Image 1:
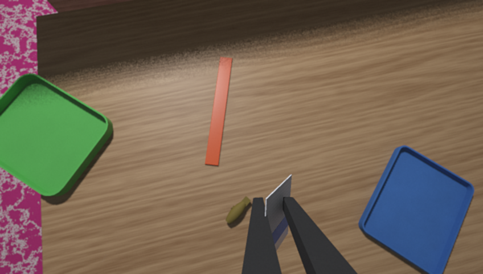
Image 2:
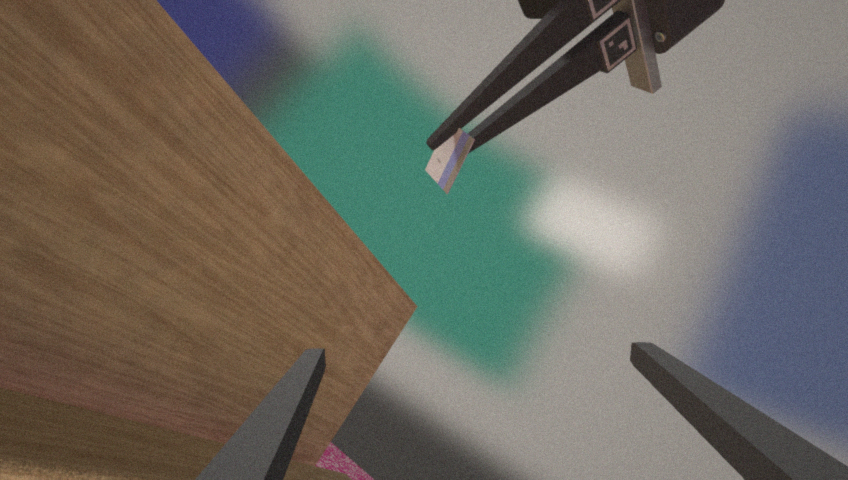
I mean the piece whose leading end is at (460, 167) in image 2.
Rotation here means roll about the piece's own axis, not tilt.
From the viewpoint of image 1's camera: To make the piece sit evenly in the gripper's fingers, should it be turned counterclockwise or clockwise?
counterclockwise
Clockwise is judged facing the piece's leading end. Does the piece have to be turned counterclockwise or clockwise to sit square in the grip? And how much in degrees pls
clockwise, 30°
